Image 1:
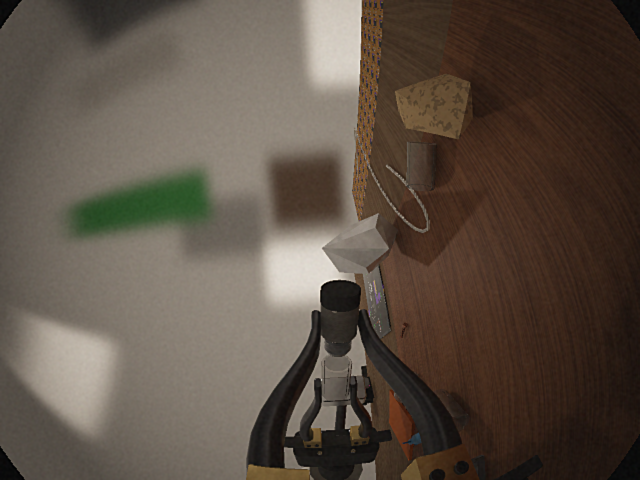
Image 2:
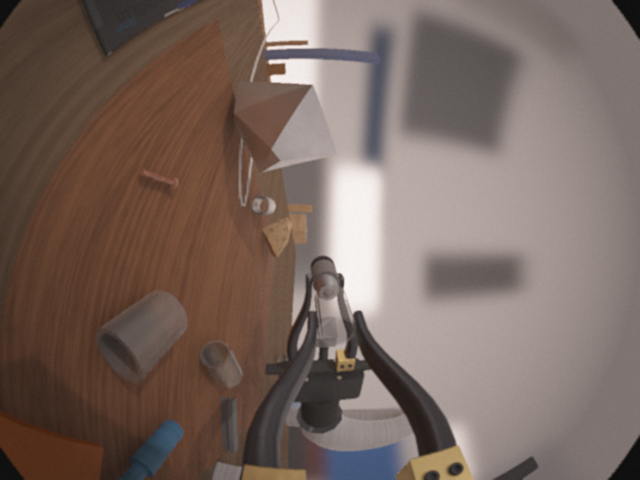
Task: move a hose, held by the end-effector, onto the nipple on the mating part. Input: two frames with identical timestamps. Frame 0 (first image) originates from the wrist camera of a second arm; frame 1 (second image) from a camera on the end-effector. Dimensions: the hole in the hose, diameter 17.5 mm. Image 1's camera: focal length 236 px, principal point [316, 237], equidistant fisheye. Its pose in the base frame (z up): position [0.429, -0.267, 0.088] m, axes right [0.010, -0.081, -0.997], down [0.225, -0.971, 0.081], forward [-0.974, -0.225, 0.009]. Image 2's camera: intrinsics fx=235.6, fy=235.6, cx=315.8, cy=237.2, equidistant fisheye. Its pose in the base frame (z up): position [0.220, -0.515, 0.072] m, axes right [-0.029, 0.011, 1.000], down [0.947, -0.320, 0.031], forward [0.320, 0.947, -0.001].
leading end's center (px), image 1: [336, 362]
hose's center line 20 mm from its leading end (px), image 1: [335, 381]
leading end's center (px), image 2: [330, 298]
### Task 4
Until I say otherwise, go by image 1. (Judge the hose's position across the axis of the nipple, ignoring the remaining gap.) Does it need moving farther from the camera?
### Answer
No.
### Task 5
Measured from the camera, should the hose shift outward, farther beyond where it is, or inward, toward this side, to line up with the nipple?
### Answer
Inward
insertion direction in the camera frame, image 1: [0.00, -0.97, -0.23]
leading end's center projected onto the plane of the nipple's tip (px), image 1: [338, 343]
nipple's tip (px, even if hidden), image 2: [328, 292]
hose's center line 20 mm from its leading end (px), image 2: [334, 317]
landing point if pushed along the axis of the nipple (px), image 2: [327, 285]
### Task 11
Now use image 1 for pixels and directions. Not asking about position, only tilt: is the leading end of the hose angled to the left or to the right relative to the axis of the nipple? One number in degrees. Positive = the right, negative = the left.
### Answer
-1
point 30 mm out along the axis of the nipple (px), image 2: [333, 318]
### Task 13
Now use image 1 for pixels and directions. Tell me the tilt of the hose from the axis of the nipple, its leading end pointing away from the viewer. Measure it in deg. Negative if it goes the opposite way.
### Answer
0
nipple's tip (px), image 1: [337, 350]
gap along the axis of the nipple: 17.2 mm
